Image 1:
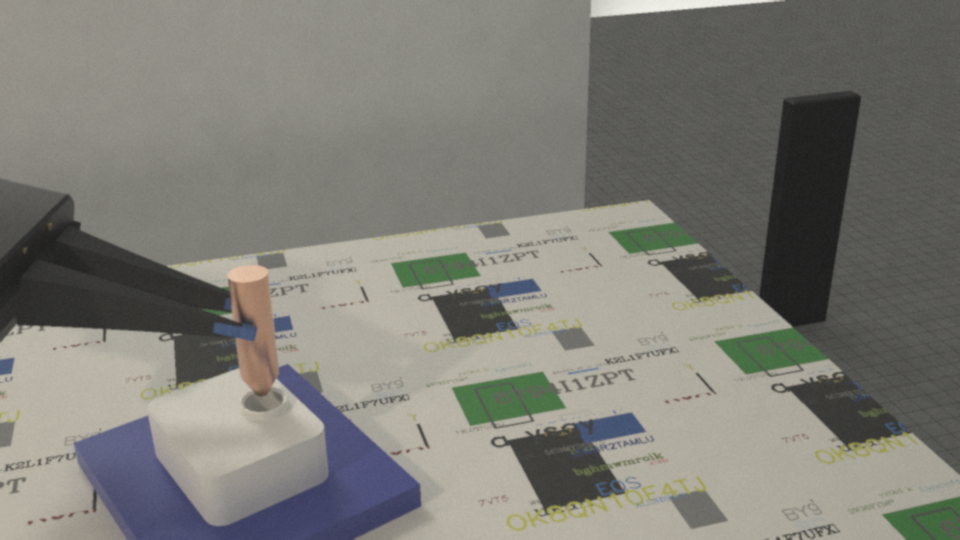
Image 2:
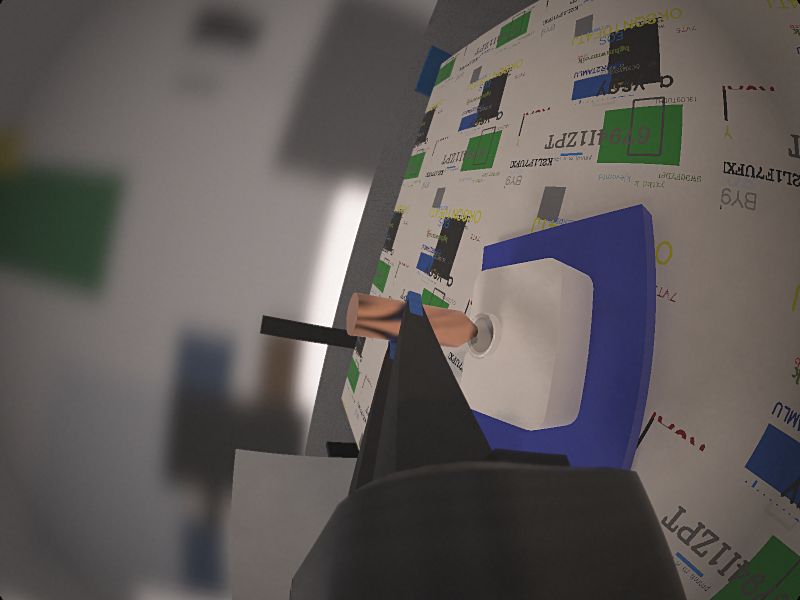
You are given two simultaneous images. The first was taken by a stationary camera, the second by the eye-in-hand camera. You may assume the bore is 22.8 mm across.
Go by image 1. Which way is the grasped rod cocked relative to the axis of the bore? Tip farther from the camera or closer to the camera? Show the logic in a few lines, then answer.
Tip at (262, 393)
50 mm back along its center line: (253, 317)
If it were straight, that would be at (252, 319)
The difference has a component of 1.4 px farther from the camera
At about 0.86 px/mm, that's 1.4 / 0.86 = 1.6 mm
Its back end leans asin(1.6 / 50) = 2° that way, so its tip points closer to the camera
=> closer
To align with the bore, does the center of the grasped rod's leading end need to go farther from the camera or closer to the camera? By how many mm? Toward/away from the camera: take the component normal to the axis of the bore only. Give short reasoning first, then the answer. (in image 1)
Image 1: tip at (262, 393), bore at (263, 399)
Image 2: tip at (474, 331), bore at (479, 334)
Let g be the gap along the axis, d the offset away from image 1's camera, and s the offset to the right in image 1
s ≈ -0.3 mm
In image 1 it looks 3.6 mm out along the axis: 0.84 g + 0.55 d = 3.6
In image 2 it looks -1.0 mm across the axis (down is positive): 0.95 d - 0.32 s = -1.0
Solving: g = 5.0 mm, d = -1.2 mm
=> farther, 1.2 mm
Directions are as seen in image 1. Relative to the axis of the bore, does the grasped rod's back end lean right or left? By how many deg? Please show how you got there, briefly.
Tip at (262, 393)
50 mm back along its center line: (253, 317)
If it were straight, that would be at (252, 319)
The difference has a component of 1.1 px right
At about 1.82 px/mm, that's 1.1 / 1.82 = 0.6 mm
Its back end leans asin(0.6 / 50) = 1° that way, so its tip points left
=> right, 1°
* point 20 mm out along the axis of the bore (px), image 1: (259, 370)
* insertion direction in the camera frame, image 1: [0.01, 0.89, 0.46]
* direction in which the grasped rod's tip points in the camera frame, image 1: [0.01, 0.91, 0.43]
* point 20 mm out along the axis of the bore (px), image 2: (454, 329)
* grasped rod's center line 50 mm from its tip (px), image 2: (400, 321)
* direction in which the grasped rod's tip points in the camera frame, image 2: [0.91, 0.16, 0.38]
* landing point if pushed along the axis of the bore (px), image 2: (480, 332)
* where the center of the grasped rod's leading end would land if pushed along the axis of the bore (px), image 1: (263, 400)
